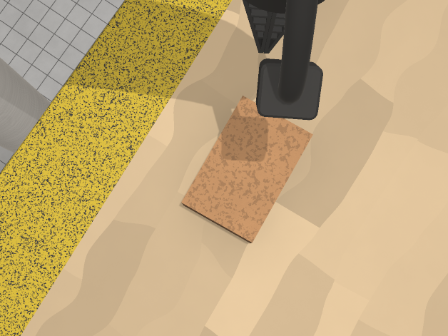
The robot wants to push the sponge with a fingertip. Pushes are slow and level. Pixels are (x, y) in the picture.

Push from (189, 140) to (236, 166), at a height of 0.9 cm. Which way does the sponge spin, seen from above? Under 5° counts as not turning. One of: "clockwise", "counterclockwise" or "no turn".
no turn
